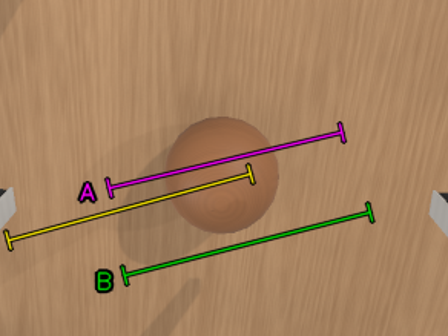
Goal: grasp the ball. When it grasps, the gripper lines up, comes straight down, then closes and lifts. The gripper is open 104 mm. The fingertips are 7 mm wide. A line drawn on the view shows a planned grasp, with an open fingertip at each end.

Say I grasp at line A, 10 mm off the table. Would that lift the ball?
Yes.
